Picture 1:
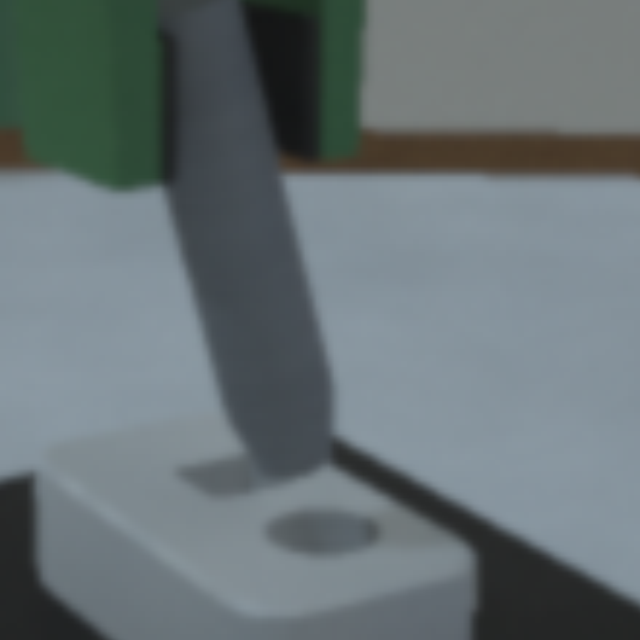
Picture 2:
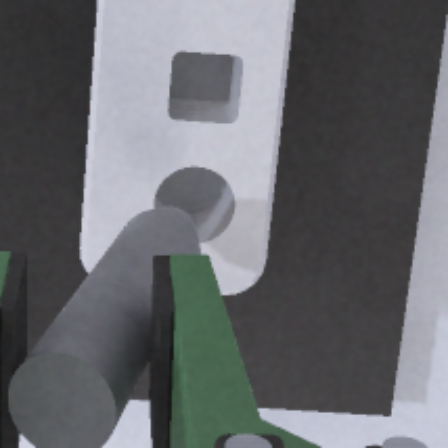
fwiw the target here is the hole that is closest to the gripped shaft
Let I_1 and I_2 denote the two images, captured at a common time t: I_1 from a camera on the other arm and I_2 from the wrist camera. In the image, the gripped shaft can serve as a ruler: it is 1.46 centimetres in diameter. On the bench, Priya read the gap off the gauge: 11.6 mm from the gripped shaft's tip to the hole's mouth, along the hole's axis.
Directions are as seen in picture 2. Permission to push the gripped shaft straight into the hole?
Not yet. Tilt the gripped shaft's back end 15° right and 4° to the far side, pivoting on its leading end. Shift the gripped shaft 5 mm right. Then slide it straight in.
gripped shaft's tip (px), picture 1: (295, 460)
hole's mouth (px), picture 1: (322, 531)
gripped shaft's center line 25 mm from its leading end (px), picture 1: (251, 290)
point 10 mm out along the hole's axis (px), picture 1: (323, 462)
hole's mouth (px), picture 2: (194, 205)
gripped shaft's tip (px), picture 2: (170, 231)
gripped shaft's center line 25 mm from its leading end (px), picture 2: (137, 285)
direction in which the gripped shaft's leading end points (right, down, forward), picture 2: [0.26, -0.18, 0.95]
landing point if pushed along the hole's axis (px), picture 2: (168, 208)
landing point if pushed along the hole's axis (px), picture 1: (294, 541)
